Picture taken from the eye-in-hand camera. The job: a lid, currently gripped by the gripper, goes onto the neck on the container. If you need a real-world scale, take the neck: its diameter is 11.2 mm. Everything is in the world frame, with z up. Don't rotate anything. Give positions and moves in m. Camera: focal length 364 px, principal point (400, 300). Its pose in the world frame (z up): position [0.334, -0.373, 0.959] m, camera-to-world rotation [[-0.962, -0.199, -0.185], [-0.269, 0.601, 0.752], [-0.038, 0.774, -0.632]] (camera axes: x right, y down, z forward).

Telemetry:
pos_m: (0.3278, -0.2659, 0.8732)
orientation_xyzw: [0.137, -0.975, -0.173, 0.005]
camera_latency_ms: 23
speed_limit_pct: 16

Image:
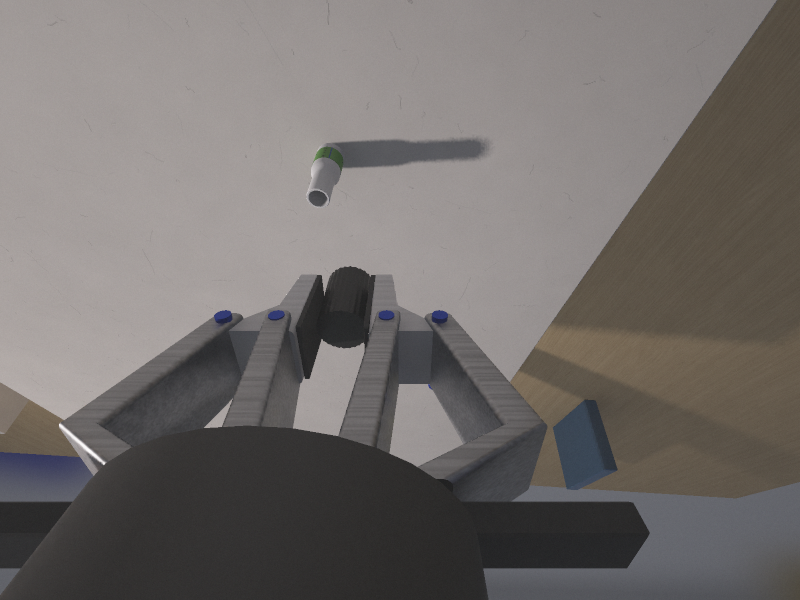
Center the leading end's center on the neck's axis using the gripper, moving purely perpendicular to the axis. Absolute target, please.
(0.3499, -0.2615, 0.8732)
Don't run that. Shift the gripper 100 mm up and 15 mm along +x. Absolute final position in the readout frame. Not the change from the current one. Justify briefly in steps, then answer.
Now at (0.3278, -0.2659, 0.8732)
Move by (0.0150, 0.0000, 0.1000)
x: 0.3278 + 0.0150 = 0.3428
y: -0.2659 + 0.0000 = -0.2659
z: 0.8732 + 0.1000 = 0.9732
So: (0.3428, -0.2659, 0.9732)
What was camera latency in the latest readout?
23 ms
